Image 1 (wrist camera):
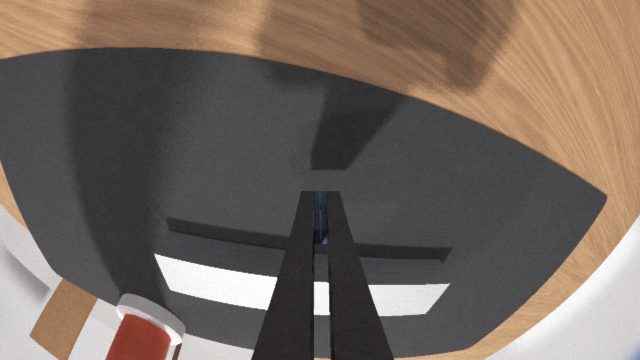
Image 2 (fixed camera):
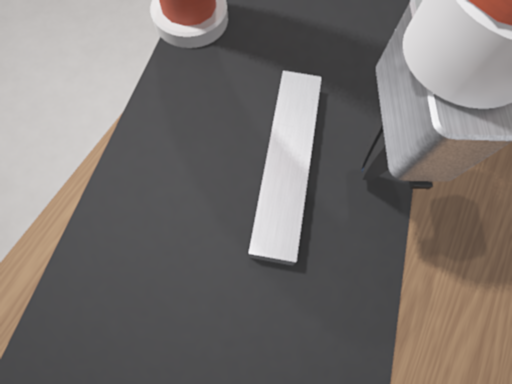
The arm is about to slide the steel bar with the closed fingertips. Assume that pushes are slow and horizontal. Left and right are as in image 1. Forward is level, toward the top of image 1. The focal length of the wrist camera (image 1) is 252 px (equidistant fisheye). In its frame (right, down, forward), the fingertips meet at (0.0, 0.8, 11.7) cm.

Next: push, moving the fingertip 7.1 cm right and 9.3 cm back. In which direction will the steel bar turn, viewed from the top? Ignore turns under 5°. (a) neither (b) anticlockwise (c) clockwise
c

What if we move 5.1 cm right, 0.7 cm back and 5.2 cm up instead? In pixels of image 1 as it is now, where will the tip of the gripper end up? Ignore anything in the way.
(460, 289)

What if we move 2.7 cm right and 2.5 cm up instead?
(389, 232)
